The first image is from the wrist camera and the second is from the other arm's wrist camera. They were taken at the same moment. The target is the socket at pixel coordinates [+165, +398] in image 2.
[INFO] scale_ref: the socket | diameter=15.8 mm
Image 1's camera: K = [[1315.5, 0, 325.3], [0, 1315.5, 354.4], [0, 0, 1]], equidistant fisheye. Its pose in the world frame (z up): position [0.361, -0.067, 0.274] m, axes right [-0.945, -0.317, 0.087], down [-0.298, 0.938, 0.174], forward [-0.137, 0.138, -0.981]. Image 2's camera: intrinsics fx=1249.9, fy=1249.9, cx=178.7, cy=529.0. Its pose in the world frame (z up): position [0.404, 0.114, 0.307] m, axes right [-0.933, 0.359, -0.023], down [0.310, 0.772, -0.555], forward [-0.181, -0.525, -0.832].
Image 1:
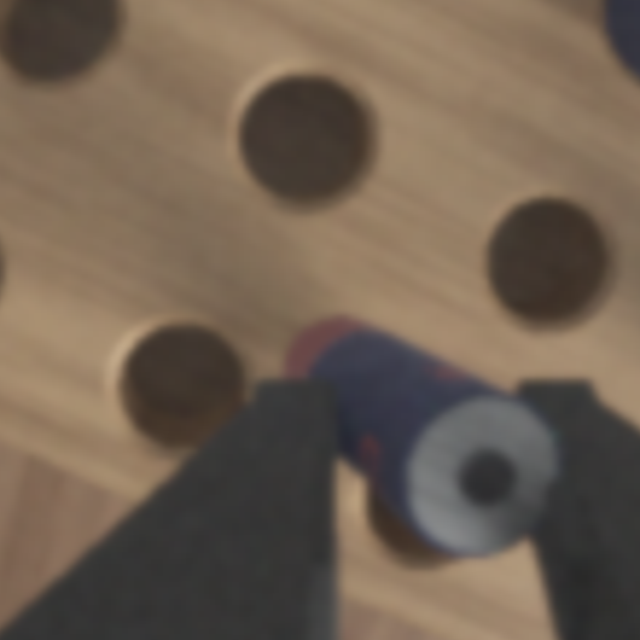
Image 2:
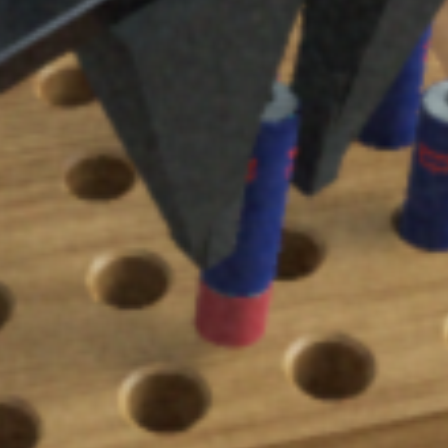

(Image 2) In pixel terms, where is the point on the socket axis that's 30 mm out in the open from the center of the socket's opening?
[159, 289]
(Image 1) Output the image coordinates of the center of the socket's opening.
[181, 388]
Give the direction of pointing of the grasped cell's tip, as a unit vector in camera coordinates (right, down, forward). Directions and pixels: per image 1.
[-0.22, -0.15, 0.96]
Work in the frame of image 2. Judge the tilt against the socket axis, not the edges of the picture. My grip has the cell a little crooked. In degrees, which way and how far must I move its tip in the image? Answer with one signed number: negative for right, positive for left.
-5.5°
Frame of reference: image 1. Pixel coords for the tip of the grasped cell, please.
[339, 375]
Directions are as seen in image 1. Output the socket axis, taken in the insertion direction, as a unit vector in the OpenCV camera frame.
[-0.09, -0.17, 0.98]
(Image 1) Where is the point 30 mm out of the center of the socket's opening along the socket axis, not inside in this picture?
[175, 448]
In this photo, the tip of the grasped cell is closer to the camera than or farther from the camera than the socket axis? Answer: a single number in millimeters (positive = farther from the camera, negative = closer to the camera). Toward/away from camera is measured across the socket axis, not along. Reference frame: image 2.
+13.8
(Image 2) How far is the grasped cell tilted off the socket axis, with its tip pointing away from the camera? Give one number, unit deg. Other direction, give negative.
-6.0
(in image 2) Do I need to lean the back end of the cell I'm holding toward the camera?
Yes.
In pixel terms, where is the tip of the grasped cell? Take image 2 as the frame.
[229, 325]
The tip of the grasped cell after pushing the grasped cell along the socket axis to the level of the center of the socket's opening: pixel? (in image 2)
[229, 344]
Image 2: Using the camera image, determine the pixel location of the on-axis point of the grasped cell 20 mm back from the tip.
[240, 243]
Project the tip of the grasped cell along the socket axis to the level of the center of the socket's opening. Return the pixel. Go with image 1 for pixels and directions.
[335, 366]
